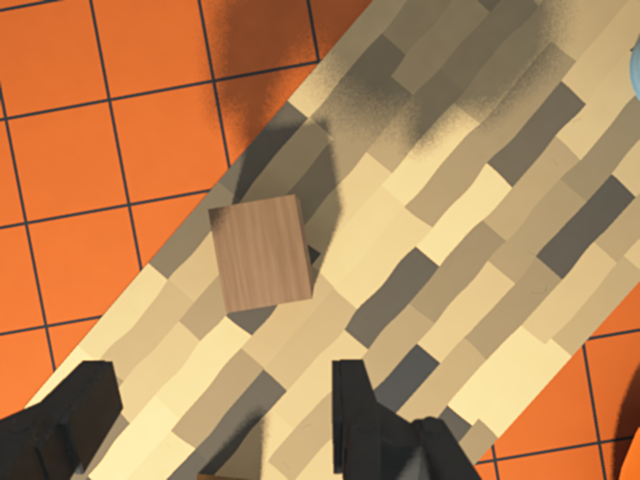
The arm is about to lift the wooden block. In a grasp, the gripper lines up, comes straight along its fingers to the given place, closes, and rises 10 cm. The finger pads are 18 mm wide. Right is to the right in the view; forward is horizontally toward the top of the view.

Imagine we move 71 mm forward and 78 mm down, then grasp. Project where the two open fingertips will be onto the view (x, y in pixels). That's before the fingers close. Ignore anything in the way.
(197, 180) and (329, 179)

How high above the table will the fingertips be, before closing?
16 mm

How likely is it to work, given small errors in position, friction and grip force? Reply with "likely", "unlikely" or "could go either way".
likely
